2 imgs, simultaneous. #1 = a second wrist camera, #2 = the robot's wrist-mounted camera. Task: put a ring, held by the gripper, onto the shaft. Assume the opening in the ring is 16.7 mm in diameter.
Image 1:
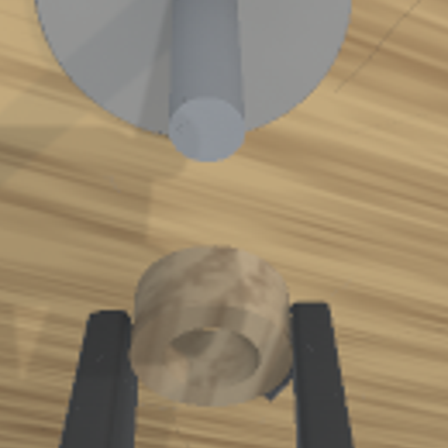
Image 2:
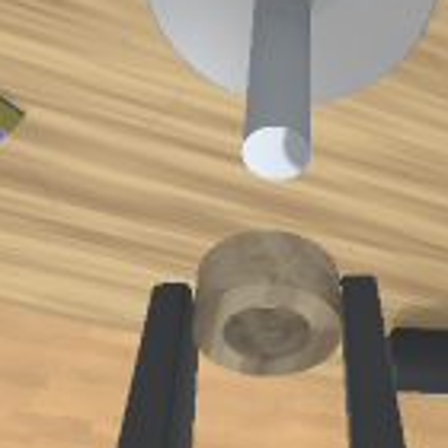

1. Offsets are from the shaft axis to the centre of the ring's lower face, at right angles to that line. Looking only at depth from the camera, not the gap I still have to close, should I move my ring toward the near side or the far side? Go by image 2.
Toward the far side.

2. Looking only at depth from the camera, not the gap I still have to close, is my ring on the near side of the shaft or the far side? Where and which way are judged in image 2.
It's on the near side.
